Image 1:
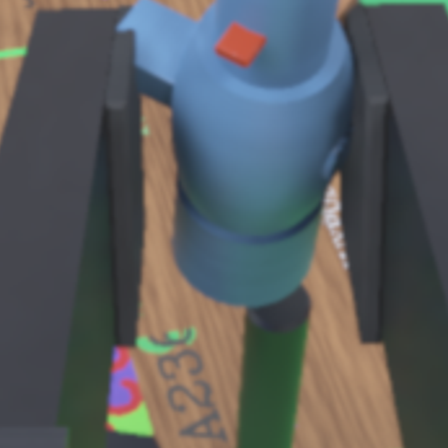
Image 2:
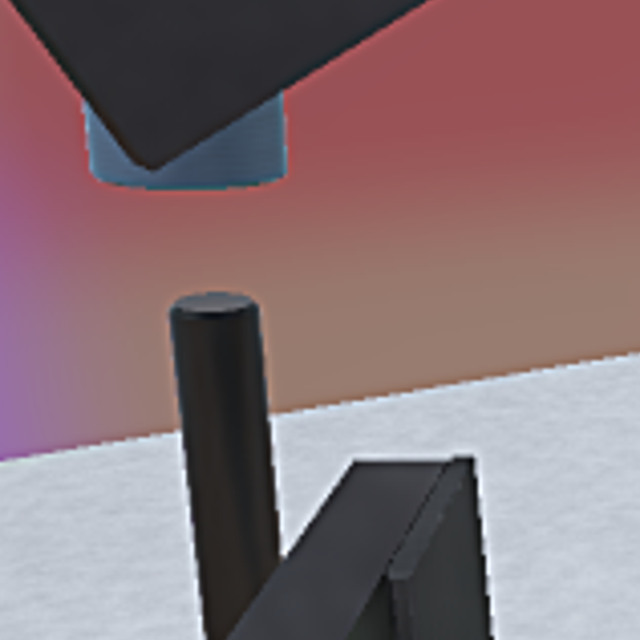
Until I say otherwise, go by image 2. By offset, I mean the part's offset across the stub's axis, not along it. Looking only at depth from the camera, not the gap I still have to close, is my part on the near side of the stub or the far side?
It's on the near side.

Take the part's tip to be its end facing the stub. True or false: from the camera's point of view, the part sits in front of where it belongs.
True

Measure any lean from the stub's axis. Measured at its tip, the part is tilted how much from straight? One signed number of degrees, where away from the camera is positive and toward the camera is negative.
-2°

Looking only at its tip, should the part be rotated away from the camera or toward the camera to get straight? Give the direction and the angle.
Away from the camera, 2°

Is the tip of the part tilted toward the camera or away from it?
toward
